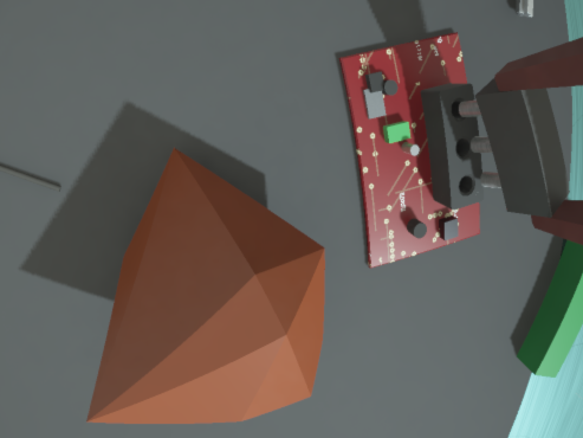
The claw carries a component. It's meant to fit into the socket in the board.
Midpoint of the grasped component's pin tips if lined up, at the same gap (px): [467, 148]
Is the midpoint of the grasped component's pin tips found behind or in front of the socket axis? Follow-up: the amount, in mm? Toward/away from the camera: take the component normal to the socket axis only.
2.6 mm behind
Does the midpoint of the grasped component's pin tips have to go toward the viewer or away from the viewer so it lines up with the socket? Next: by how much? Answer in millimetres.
2.6 mm toward
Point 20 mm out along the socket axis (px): [498, 157]
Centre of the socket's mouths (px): [463, 147]
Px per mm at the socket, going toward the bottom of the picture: 3.2
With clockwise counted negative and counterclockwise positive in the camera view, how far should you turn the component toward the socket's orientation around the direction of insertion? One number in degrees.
-15°
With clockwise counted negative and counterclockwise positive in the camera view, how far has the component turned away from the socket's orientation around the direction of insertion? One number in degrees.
+15°
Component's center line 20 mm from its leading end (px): [522, 144]
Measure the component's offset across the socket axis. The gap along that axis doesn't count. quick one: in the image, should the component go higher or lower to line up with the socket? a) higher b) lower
b
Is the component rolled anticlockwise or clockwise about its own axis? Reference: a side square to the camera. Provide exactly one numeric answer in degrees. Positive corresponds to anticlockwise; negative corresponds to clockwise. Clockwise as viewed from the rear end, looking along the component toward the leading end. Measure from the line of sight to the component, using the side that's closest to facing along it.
28
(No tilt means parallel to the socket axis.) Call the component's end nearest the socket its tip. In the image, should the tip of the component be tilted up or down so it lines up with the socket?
up
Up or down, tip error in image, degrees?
Down 10°
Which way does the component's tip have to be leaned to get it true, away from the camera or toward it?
Away
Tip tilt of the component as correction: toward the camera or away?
As correction, the tip should be tilted 14° away from the camera.
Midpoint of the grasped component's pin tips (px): [474, 144]
